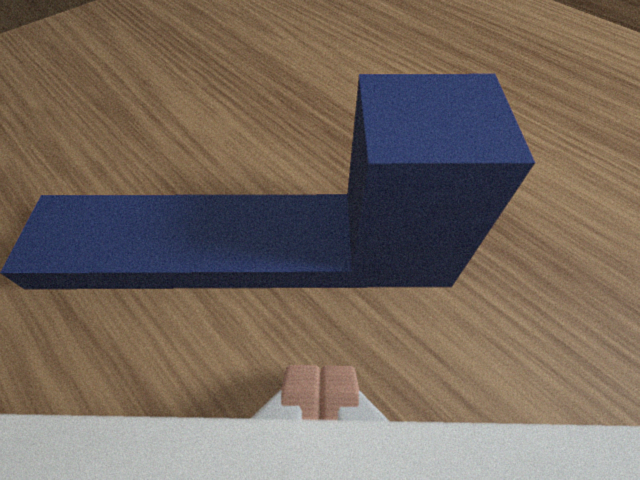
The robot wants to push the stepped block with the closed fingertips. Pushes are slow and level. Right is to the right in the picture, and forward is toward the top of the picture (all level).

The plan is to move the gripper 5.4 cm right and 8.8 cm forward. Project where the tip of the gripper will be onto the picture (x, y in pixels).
[441, 174]

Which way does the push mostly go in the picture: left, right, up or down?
up

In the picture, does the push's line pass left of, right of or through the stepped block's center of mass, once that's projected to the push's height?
Right of it

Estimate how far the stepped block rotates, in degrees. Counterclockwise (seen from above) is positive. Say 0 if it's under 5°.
31

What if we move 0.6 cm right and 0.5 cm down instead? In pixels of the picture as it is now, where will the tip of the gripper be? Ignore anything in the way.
[338, 386]
